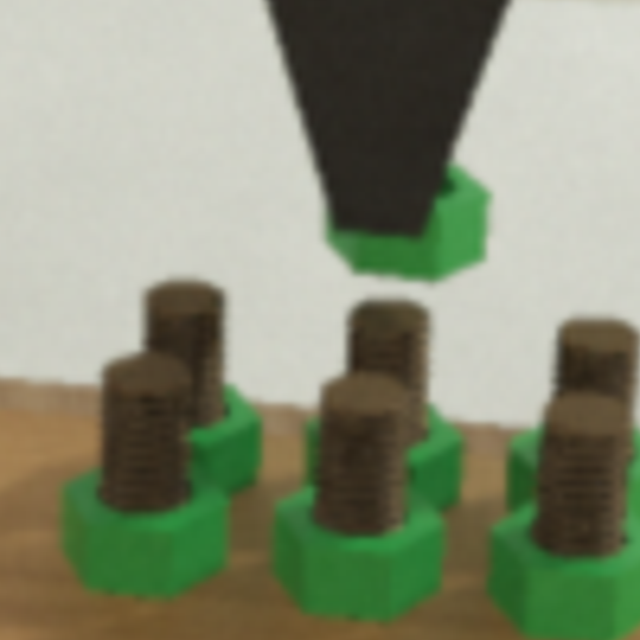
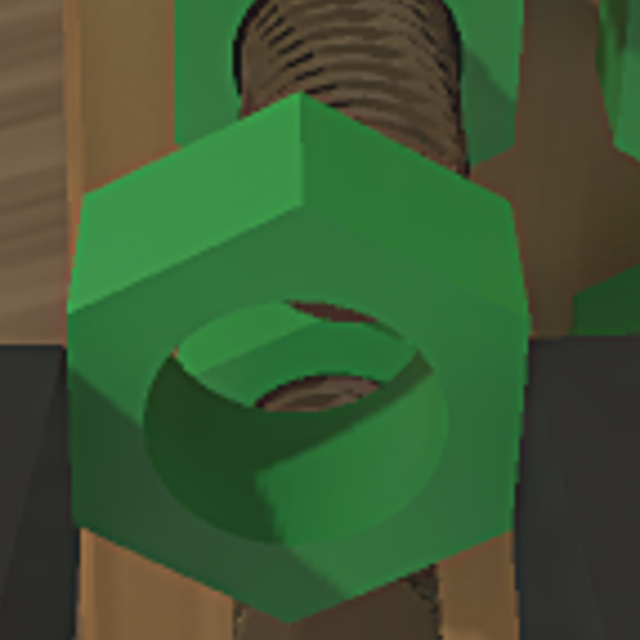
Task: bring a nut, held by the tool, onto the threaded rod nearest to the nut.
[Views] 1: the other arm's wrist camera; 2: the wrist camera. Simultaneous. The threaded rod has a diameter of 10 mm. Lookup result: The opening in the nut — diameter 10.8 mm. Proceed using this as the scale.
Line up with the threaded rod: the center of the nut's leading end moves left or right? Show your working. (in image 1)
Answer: Leading end at [403, 253], threaded rod at [389, 312]
Gap along the axis ≈ 6.2 mm
Pushed straight on, it lands at [400, 304]
Its miss has a component of 10.5 px right
Scale that way ≈ 8.89 px/mm
Offset = 10.5 / 8.89 = 1.2 mm
Answer: left

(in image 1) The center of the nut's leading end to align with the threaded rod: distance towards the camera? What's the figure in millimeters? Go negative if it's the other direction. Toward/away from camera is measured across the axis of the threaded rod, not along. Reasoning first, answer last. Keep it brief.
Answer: Image 1: leading end at [403, 253], threaded rod at [389, 312]
Image 2: leading end at [294, 299], threaded rod at [358, 232]
Let g be the gap along the axis, d the offset away from image 1's camera, and s the offset to the right in image 1
s ≈ 1.2 mm
In image 1 it looks 6.7 mm out along the axis: 0.92 g + 0.4 d = 6.7
In image 2 it looks -2.6 mm across the axis (right is positive): -1.0 d - 0.02 s = -2.6
Solving: g = 6.2 mm, d = 2.6 mm
Answer: 2.6

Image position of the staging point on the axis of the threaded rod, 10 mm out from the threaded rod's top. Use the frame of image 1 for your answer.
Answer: [393, 229]

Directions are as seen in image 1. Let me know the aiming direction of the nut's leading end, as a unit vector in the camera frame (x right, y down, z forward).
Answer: [-0.07, 0.92, 0.38]

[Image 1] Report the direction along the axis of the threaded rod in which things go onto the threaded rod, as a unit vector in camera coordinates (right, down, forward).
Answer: [-0.03, 0.92, 0.38]

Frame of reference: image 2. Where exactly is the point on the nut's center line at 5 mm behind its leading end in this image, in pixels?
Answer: [294, 372]

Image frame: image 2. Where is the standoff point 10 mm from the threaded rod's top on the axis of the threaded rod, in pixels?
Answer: [366, 376]

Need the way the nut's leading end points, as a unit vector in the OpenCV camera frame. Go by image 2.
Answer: [0.02, -0.35, 0.94]

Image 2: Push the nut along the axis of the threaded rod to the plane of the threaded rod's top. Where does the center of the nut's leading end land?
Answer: [293, 212]
